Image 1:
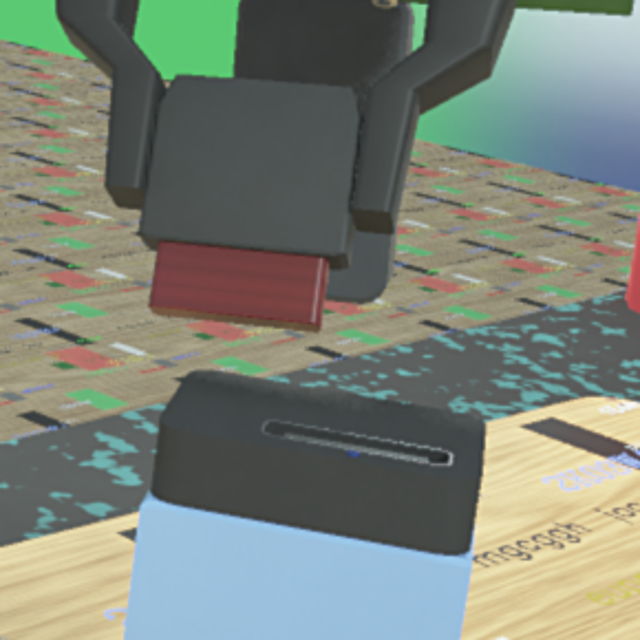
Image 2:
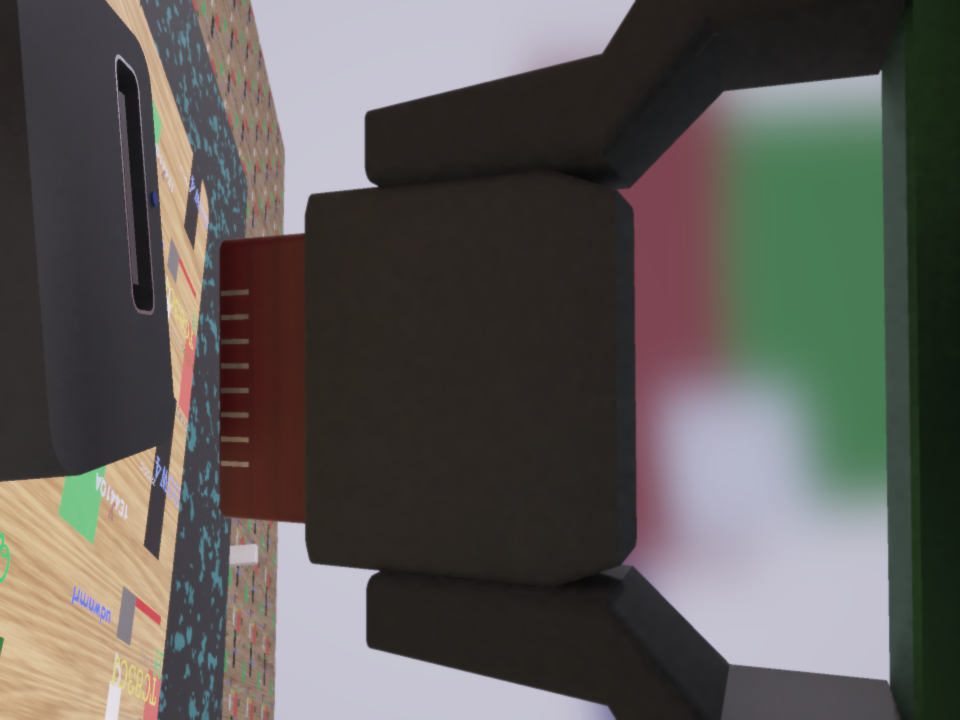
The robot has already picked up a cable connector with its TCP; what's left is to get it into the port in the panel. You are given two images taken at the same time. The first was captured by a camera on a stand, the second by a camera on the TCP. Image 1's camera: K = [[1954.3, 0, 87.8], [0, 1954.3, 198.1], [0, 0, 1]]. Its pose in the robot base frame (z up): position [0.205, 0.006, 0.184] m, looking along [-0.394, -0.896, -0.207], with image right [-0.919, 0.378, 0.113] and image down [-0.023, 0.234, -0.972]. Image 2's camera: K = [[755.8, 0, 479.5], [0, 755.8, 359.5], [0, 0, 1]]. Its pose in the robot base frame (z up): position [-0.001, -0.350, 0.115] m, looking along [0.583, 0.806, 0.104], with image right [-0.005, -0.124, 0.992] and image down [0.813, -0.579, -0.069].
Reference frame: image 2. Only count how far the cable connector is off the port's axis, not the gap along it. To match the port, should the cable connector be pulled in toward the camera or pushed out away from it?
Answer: Pushed out

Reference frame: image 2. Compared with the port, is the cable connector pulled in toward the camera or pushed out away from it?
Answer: Pulled in

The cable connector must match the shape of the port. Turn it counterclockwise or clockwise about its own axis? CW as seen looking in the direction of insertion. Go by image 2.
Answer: Counterclockwise

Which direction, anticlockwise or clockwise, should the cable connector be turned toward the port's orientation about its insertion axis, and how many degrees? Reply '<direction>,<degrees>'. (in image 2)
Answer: anticlockwise,2

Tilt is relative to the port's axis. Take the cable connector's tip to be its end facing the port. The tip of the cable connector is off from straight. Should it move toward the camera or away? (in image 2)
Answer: toward
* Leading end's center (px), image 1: (234, 319)
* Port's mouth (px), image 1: (356, 442)
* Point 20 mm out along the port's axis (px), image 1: (374, 326)
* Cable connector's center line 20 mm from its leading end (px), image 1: (249, 209)
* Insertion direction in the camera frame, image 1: [-0.11, 0.97, 0.21]
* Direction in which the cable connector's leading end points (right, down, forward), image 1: [-0.15, 0.95, -0.27]
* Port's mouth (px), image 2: (135, 188)
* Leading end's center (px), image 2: (238, 377)
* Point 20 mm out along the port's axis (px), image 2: (298, 181)
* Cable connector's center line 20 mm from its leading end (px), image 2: (402, 377)
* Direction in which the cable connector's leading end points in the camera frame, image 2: [-0.93, 0.01, 0.36]
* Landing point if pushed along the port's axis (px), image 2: (108, 386)
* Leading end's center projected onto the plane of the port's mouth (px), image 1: (224, 395)
